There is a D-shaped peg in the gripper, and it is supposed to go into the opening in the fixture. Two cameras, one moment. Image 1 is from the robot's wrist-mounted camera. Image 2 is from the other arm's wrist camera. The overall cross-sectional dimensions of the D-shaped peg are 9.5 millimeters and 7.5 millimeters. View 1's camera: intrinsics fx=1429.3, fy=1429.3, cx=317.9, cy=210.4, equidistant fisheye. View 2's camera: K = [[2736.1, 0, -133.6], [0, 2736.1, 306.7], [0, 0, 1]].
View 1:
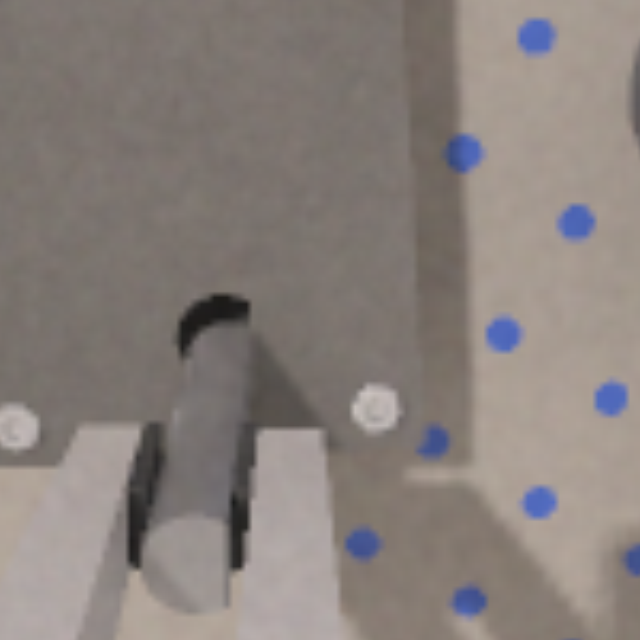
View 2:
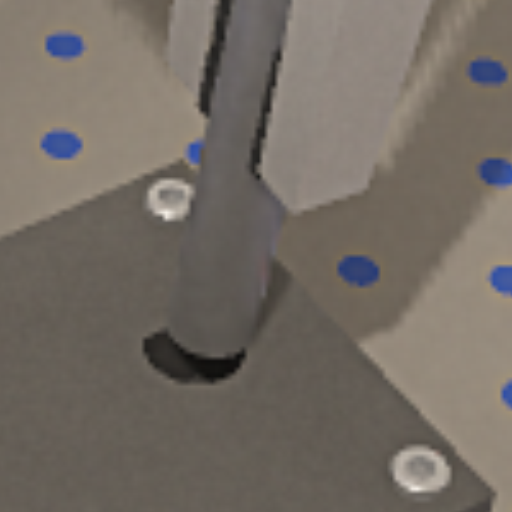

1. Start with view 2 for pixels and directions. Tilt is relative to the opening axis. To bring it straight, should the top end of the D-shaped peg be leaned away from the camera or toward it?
Lean it 2 degrees toward the camera.
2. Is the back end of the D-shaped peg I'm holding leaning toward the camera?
No.
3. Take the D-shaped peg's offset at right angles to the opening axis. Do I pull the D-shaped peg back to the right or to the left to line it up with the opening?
left
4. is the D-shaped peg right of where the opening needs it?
yes
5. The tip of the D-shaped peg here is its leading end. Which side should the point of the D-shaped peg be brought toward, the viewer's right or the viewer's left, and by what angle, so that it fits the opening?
The viewer's right, 2°
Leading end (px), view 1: (228, 361)
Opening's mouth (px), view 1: (223, 339)
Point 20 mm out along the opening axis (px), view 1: (210, 393)
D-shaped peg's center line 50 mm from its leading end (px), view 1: (195, 565)
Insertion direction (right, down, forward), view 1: [0.00, -0.19, 0.98]
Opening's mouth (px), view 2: (194, 345)
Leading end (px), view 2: (209, 323)
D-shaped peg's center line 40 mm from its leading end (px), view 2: (277, 34)
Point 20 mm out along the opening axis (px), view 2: (215, 212)
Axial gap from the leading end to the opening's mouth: 1.5 mm
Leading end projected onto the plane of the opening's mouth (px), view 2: (208, 333)
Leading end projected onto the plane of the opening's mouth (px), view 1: (229, 357)
